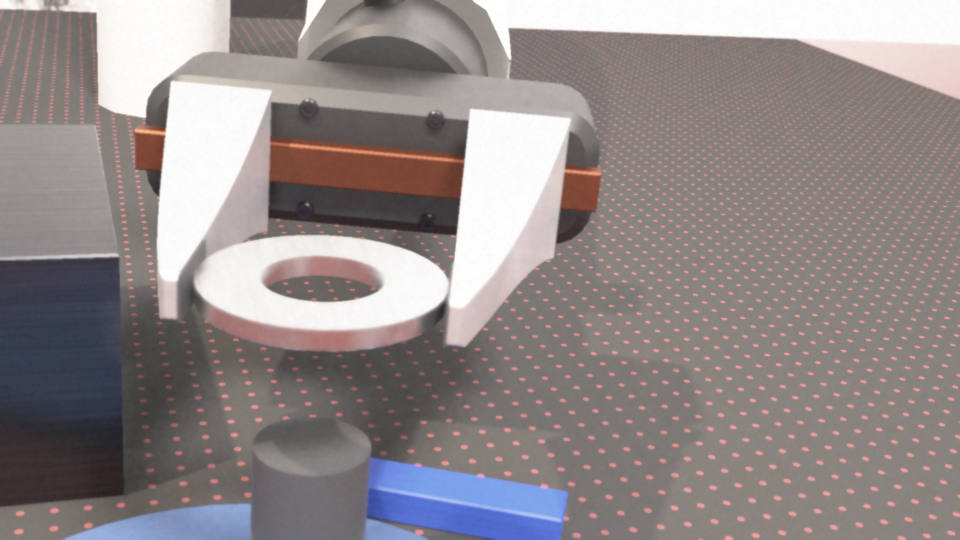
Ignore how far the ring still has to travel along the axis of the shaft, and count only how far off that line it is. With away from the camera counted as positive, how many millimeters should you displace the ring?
-1.7 mm
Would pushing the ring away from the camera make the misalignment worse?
Yes
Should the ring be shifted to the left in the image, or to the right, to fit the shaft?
It should be shifted to the left.
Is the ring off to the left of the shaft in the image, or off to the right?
It's off to the right.
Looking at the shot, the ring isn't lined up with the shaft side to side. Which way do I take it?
Left
